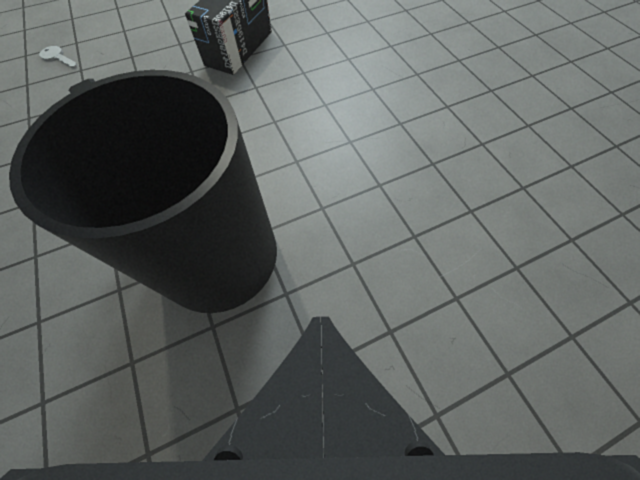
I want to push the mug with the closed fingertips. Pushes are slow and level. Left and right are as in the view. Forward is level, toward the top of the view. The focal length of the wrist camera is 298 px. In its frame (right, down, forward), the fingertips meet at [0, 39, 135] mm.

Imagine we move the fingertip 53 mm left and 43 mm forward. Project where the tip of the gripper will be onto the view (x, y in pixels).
[217, 241]

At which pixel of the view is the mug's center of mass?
[186, 213]

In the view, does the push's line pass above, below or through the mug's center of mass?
Through it

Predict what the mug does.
It slides along with almost no turn.
